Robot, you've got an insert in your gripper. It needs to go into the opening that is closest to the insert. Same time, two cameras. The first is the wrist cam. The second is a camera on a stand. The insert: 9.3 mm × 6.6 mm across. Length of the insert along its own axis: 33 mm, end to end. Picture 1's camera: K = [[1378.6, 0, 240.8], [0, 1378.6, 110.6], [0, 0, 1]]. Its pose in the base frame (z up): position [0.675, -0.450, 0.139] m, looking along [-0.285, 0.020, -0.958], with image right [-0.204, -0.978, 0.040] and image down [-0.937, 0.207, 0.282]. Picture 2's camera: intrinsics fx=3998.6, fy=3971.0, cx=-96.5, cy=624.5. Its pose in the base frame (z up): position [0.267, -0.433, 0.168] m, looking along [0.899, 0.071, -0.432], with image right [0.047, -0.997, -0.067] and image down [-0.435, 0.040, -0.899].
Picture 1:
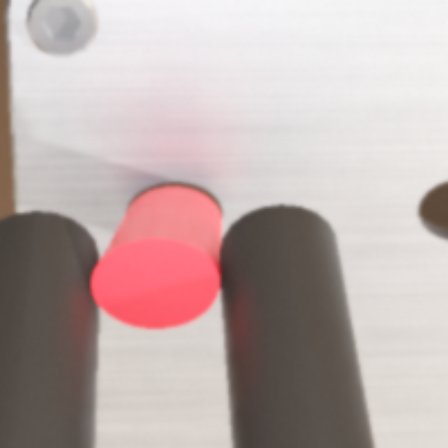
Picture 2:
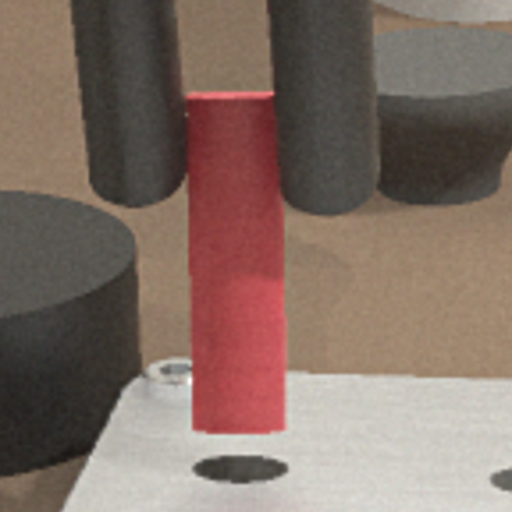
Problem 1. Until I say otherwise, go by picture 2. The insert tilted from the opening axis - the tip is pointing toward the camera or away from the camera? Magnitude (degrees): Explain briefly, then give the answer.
If it were straight, the insert would be seen about 67° from end-on
It's seen about 80° from end-on
Its tail end leans 80 - 67 = 13° away from the camera, so its tip points toward the camera
Answer: toward, 13 degrees
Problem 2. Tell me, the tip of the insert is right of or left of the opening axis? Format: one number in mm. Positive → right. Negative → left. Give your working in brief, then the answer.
Tip at (239, 429), opening at (240, 468)
Gap along the axis ≈ 3.9 mm
Pushed straight in, it lands at (241, 465)
Its miss has a component of 0.7 px right
Scale that way ≈ 10.24 px/mm
Offset = 0.7 / 10.24 = 0.1 mm
Answer: +0.1
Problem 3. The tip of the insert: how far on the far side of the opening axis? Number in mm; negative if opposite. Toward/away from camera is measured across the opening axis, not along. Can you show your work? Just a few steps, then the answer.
Picture 2: tip at (239, 429), opening at (240, 468)
Picture 1: tip at (173, 221), opening at (174, 214)
Let g be the gap along the axis, d the offset away from picture 2's camera, and s the offset to the right in picture 2
s ≈ 0.1 mm
In picture 2 it looks 3.9 mm out along the axis: 0.92 g + 0.4 d = 3.9
In picture 1 it looks 0.6 mm out along the axis: 0.35 g - 0.91 d - 0.2 s = 0.6
Solving: g = 3.9 mm, d = 0.8 mm
Answer: +0.8
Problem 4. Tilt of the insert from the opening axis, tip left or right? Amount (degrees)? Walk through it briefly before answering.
Tip at (239, 429)
30 mm back along its center line: (234, 123)
If it were straight, that would be at (230, 138)
The difference has a component of 4.4 px right
At about 10.54 px/mm, that's 4.4 / 10.54 = 0.4 mm
Its tail end leans asin(0.4 / 30) = 1° that way, so its tip points left
Answer: left, 1 degree
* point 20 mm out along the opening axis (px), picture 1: (173, 297)
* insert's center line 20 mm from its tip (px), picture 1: (163, 255)
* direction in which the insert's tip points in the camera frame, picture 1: [-0.01, -0.06, 1.00]
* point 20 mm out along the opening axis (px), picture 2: (234, 278)
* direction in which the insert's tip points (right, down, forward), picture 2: [0.04, 0.98, 0.22]
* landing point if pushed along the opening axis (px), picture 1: (173, 207)
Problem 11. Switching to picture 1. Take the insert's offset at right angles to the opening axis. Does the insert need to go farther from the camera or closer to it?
Farther from the camera, by 0.8 mm.
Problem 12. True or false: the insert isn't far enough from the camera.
True
